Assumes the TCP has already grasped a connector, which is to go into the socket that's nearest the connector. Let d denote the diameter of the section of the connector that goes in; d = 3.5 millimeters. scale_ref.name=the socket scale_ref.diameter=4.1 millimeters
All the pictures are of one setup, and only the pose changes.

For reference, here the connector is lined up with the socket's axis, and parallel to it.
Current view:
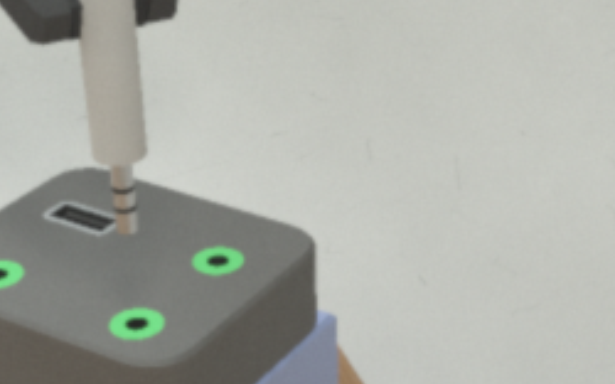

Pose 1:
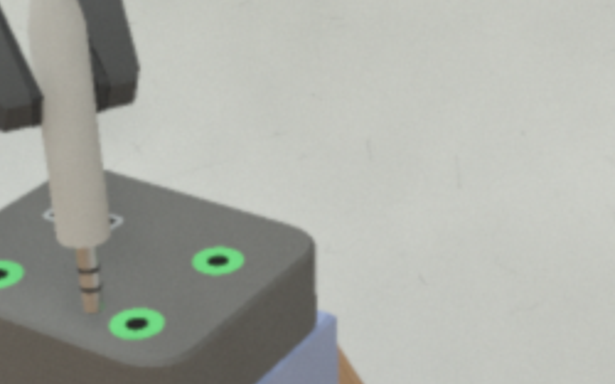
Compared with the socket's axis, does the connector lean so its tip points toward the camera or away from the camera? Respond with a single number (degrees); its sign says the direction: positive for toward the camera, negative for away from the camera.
+2
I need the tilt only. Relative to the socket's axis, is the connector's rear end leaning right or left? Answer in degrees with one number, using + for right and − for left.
-1
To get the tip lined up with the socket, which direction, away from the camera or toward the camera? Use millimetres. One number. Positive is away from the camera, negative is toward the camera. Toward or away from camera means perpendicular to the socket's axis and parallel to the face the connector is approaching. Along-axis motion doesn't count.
+0.4
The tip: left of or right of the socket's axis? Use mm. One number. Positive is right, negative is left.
-6.7
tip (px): (94, 310)
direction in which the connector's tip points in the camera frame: [0.02, 0.87, 0.50]

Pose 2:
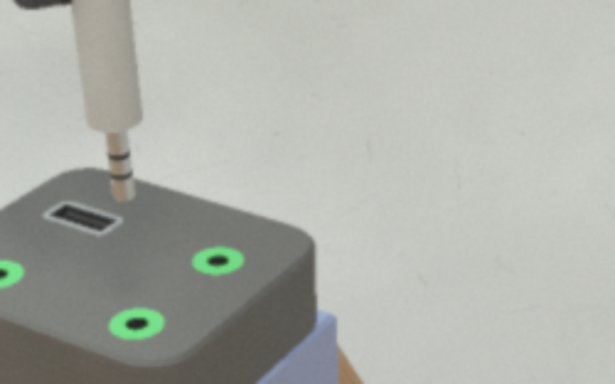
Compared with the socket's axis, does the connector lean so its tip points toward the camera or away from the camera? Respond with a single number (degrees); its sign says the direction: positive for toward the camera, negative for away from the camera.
-2
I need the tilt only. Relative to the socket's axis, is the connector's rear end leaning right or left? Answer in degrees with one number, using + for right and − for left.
-1
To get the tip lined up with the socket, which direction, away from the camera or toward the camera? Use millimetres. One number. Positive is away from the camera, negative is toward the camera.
-0.3
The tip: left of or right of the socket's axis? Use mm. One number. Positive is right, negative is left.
0.0
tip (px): (124, 198)
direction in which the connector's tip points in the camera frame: [0.01, 0.82, 0.57]

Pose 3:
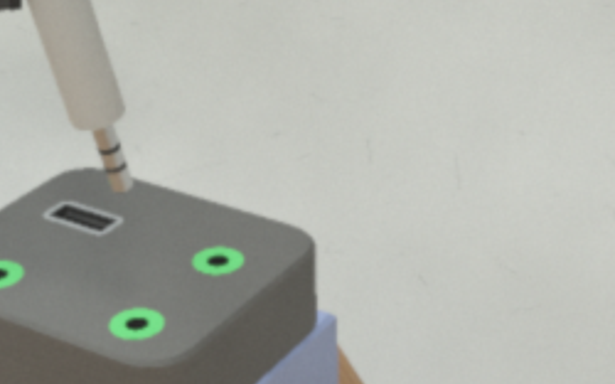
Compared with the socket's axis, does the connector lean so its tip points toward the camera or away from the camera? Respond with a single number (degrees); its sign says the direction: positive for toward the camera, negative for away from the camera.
-6
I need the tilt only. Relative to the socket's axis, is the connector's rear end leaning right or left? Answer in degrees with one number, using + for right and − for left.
-11
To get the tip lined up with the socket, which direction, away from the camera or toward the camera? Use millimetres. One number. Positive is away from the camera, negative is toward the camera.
0.0
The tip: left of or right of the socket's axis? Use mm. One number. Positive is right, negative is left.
0.0
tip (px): (123, 188)
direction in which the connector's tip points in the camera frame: [0.16, 0.76, 0.63]

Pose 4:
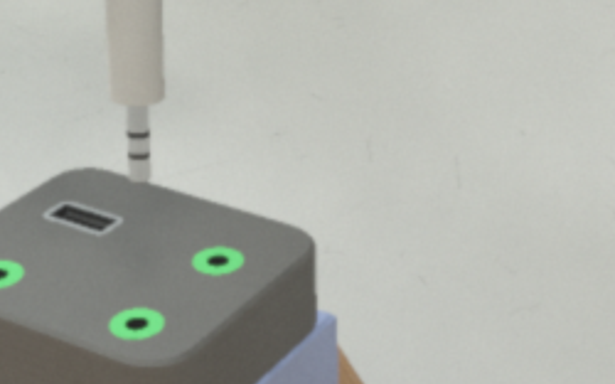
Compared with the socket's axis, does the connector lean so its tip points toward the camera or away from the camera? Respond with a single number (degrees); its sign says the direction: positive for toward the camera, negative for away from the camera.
+6
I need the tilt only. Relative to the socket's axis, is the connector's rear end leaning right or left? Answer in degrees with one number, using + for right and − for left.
+3
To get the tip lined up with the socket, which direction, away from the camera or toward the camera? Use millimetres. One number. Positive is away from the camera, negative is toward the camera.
-3.6
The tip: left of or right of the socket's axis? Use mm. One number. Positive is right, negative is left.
+2.8
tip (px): (140, 180)
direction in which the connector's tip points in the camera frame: [-0.03, 0.90, 0.44]

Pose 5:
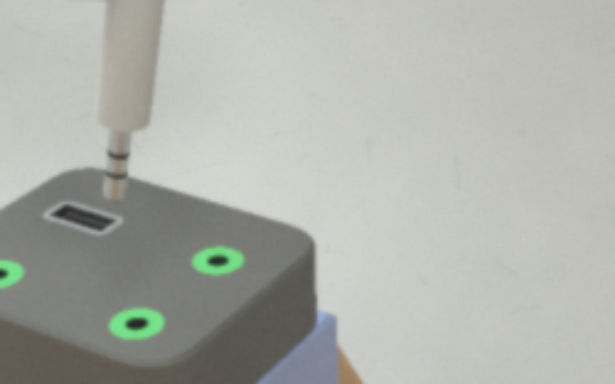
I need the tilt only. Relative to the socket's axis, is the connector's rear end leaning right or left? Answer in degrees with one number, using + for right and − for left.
+11
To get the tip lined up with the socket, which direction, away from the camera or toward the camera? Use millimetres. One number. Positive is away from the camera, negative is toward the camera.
-2.9
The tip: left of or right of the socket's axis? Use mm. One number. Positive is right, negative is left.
-1.6
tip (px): (113, 197)
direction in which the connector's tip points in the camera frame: [-0.19, 0.84, 0.51]
